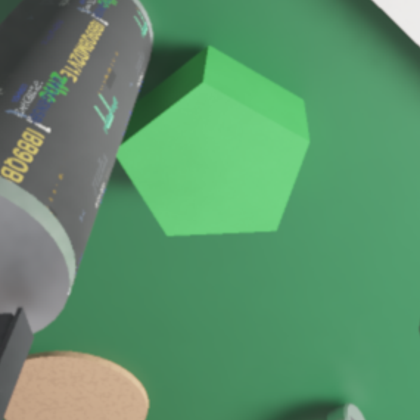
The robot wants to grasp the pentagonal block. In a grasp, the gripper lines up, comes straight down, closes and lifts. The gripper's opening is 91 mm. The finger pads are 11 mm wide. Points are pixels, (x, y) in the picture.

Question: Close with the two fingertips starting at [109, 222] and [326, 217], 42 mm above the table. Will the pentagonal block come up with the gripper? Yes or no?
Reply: No
